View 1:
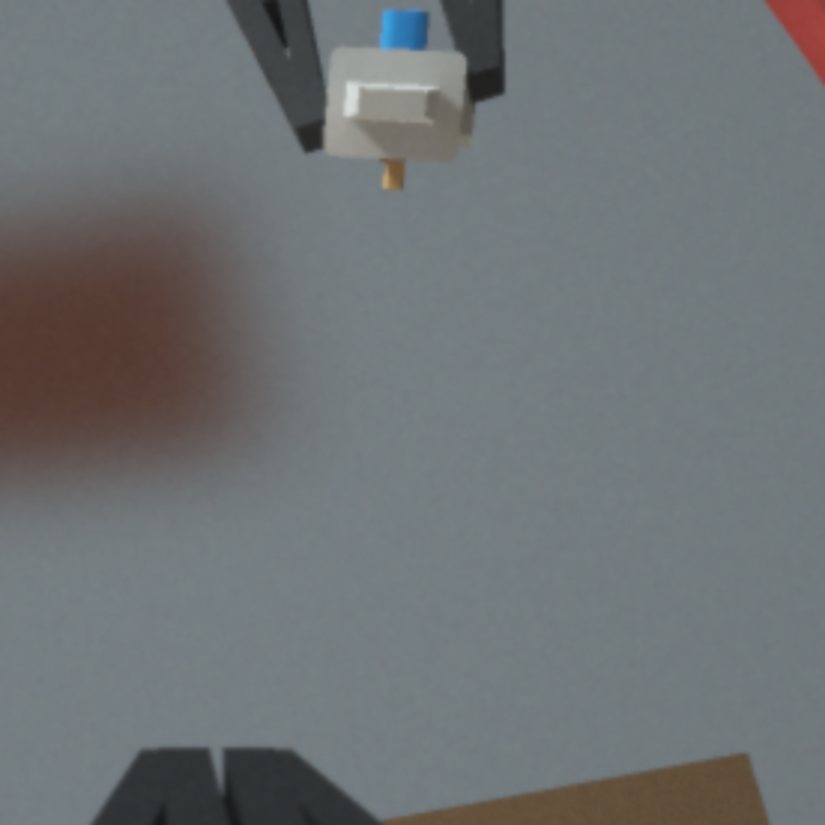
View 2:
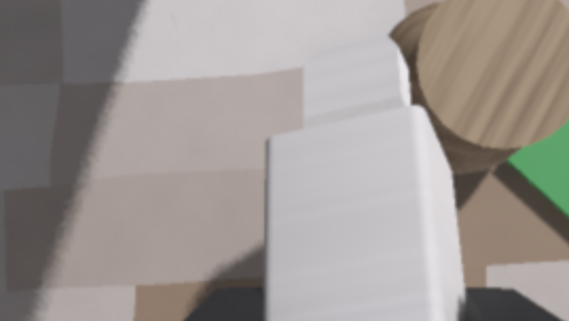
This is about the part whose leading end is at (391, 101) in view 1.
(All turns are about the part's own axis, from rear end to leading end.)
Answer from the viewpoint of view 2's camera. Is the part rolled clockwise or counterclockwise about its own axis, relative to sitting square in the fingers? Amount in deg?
Counterclockwise, 19.9°
